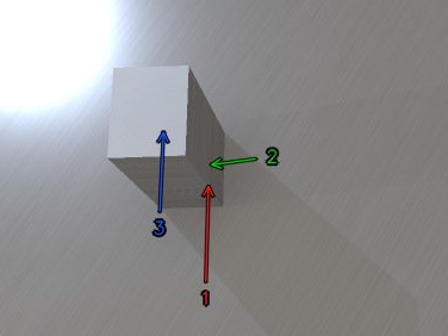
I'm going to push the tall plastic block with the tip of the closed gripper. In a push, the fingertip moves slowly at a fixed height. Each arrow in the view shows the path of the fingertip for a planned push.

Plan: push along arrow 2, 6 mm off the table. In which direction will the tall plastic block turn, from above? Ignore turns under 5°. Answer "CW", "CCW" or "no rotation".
no rotation
